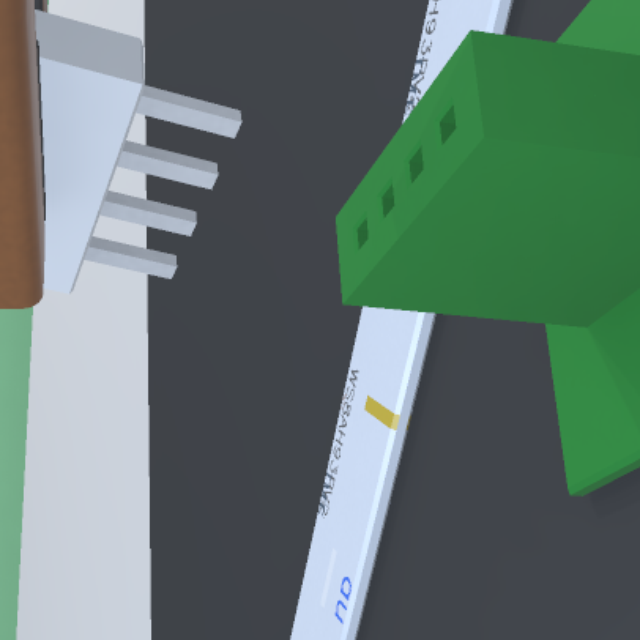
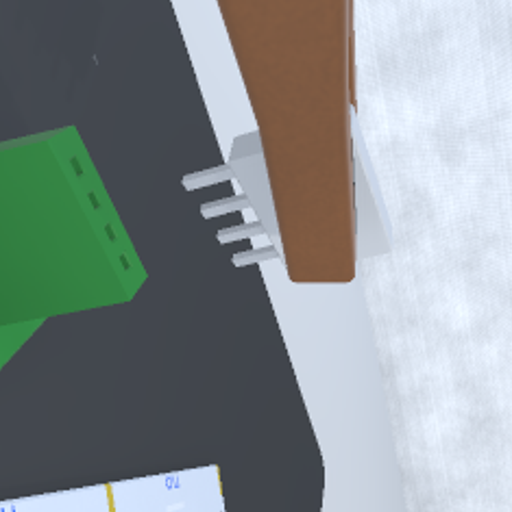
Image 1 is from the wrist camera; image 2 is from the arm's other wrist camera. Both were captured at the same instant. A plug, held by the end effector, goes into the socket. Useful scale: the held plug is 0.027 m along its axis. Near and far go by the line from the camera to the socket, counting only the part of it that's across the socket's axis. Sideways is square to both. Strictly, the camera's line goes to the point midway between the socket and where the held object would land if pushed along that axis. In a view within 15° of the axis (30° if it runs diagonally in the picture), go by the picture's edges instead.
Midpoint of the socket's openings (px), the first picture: (399, 183)
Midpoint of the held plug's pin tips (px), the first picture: (203, 200)
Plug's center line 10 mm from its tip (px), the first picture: (91, 173)
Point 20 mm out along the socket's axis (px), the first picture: (171, 156)
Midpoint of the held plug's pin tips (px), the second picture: (211, 224)
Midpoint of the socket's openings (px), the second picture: (103, 216)
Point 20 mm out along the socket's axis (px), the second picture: (225, 190)
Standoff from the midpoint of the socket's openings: 16 mm
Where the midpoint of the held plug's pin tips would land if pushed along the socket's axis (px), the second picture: (118, 243)
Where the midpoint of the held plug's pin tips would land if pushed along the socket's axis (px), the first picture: (375, 219)
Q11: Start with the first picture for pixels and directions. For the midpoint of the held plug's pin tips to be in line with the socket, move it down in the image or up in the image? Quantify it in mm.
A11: 3 mm up
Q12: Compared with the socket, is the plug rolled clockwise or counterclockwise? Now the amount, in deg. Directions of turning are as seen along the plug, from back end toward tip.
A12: 17° counterclockwise
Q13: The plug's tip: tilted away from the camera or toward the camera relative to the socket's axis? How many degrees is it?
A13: 0°
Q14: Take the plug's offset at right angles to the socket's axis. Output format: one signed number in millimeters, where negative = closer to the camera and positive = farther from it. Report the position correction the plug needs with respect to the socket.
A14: -3
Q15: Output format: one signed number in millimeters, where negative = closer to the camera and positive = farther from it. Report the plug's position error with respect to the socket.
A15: 3
